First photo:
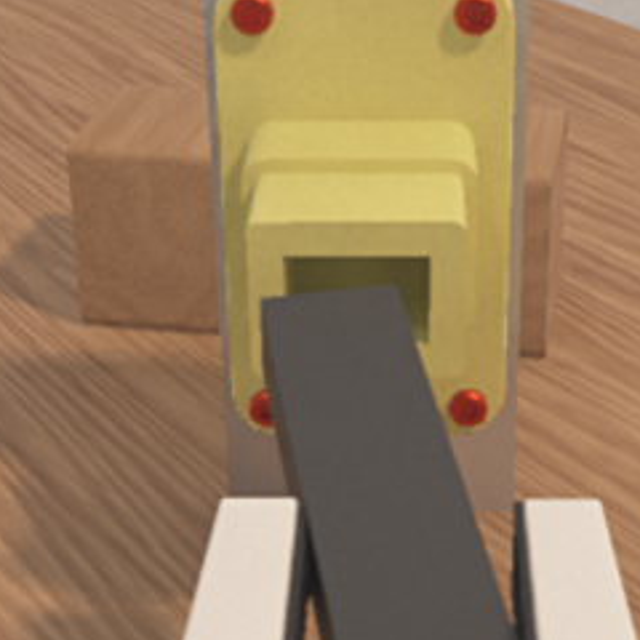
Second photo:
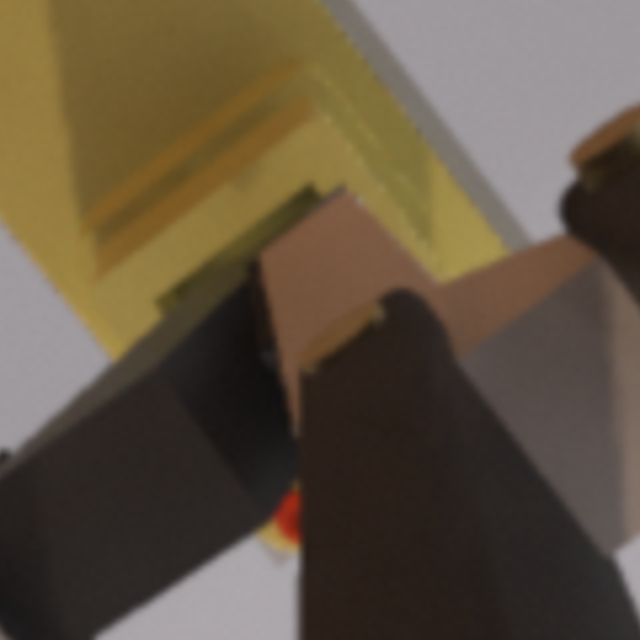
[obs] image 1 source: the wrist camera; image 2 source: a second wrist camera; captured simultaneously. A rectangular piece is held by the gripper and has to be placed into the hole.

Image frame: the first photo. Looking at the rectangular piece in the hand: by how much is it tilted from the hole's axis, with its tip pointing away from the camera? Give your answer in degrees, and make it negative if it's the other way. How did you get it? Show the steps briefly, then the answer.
If it were straight, the rectangular piece would be seen about 27° from end-on
It's seen about 36° from end-on
Its back end leans 36 - 27 = 9° away from the camera, so its tip points toward the camera
So: -9
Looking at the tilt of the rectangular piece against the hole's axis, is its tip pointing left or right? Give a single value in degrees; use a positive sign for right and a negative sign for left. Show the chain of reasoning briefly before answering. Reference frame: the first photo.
Tip at (328, 328)
50 mm back along its center line: (407, 614)
If it were straight, that would be at (308, 559)
The difference has a component of 103.2 px right
At about 10.13 px/mm, that's 103.2 / 10.13 = 10.2 mm
Its back end leans asin(10.2 / 50) = 12° that way, so its tip points left
So: -12
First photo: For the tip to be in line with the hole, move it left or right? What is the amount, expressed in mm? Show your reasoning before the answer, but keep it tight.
Tip at (328, 328), hole at (357, 301)
Gap along the axis ≈ 7.0 mm
Pushed straight in, it lands at (331, 304)
Its miss has a component of 26.0 px left
Scale that way ≈ 7.9 px/mm
Offset = 26.0 / 7.9 = 3.3 mm
So: right, 3.3 mm
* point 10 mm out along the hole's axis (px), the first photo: (355, 337)
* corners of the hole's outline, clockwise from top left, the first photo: (283, 255), (430, 255), (429, 346), (286, 346)
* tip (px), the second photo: (303, 287)
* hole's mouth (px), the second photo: (272, 295)
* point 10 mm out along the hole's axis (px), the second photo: (278, 321)
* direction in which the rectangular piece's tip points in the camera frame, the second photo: [0.25, -0.22, 0.94]
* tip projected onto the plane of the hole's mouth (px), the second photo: (298, 270)
